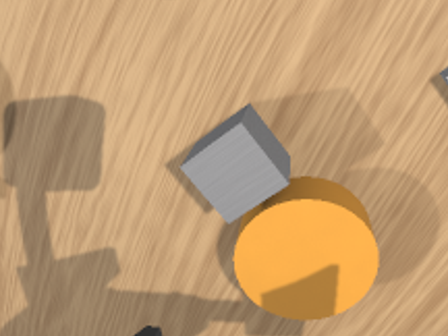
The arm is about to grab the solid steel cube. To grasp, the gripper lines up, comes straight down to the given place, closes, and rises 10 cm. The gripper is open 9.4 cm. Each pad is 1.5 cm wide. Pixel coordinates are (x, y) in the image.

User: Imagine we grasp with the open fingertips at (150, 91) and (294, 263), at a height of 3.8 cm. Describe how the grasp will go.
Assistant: The fingers miss it, and close on air.
